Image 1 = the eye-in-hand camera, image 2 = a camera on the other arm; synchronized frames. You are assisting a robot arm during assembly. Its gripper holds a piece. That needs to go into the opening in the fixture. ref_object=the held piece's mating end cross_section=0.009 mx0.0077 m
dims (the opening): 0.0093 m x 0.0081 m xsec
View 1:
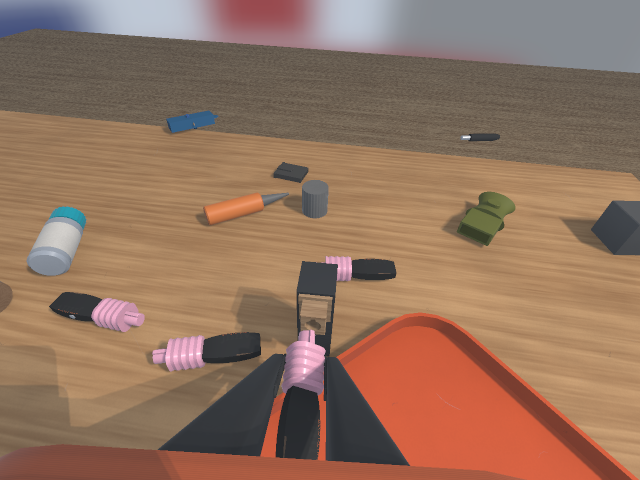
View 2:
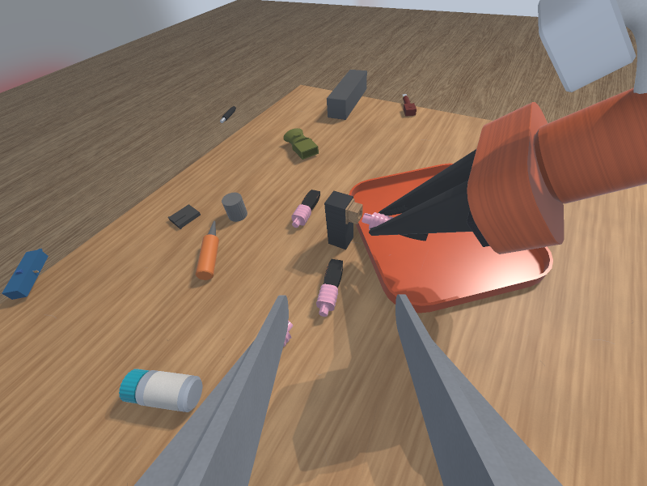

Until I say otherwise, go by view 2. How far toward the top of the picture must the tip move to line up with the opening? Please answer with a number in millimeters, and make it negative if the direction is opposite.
2.4
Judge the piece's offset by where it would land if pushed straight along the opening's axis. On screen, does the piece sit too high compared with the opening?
No
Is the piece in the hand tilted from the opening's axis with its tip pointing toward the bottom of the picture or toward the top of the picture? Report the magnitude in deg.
Down, 1 degree
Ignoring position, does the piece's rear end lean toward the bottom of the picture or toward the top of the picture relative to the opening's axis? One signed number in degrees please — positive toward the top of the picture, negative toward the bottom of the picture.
1
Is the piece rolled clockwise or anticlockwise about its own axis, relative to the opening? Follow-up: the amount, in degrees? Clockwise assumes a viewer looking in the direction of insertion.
Clockwise, 30 degrees
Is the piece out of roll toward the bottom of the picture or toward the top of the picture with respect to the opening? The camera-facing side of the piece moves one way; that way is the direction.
Up
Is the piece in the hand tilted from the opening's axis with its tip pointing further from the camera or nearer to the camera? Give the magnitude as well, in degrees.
Nearer, 3 degrees
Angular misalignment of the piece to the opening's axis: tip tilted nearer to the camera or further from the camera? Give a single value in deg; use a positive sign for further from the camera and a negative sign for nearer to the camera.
-3
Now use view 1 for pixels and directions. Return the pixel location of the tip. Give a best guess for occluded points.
(307, 334)
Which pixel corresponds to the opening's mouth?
(312, 325)
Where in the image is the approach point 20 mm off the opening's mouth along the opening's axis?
(307, 365)
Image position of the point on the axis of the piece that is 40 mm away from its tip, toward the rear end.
(299, 427)
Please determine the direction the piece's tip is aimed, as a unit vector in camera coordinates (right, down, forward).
[0.05, -0.69, 0.72]
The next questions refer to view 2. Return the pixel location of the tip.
(363, 218)
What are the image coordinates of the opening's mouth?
(360, 214)
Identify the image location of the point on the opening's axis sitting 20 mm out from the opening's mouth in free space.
(380, 220)
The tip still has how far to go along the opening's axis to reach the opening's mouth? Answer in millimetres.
4.2 mm
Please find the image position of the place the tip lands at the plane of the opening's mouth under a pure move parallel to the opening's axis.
(359, 216)
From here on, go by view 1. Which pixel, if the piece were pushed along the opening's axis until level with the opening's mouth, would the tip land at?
(308, 326)
